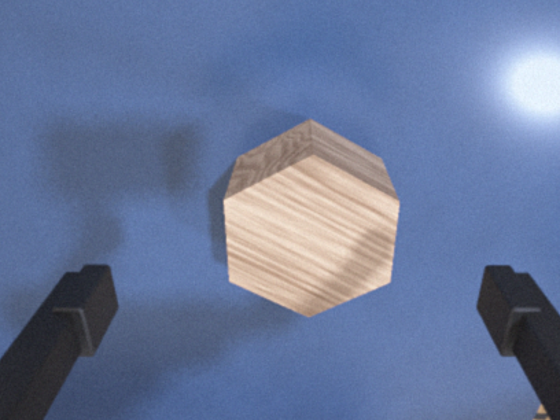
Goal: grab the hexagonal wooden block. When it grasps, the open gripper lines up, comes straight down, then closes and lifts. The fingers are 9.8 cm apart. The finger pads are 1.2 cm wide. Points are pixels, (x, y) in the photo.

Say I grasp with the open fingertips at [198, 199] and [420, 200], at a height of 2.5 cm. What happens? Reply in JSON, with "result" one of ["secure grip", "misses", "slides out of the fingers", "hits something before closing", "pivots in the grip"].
{"result": "secure grip"}
